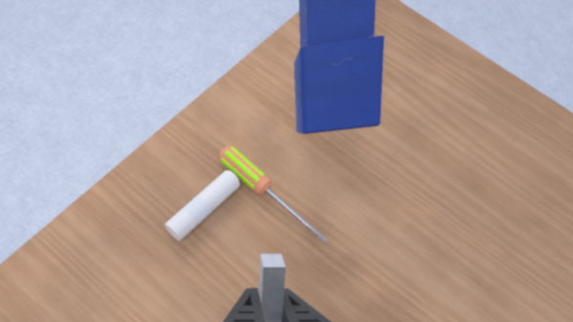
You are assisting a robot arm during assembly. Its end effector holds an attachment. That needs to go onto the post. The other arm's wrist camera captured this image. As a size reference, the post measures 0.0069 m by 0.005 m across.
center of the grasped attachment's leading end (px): [333, 129]
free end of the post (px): [272, 260]
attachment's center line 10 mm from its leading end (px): [333, 65]
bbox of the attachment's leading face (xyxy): [296, 125, 382, 134]
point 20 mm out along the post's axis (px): [277, 173]
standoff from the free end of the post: 29 mm
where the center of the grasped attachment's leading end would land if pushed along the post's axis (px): [316, 277]
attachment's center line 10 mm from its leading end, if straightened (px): [341, 64]

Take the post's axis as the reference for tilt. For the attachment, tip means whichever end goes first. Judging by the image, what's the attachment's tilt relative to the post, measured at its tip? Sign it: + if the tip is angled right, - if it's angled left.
6.7°

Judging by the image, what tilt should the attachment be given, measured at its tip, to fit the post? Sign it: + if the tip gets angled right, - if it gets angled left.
-6.7°

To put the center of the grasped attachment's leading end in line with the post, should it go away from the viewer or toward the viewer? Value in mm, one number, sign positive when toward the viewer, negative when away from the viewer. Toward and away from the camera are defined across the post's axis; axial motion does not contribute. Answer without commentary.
-6

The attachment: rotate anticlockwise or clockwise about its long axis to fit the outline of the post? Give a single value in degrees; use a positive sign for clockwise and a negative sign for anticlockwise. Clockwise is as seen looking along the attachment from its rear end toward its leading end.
-6.5

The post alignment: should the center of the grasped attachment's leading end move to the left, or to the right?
left
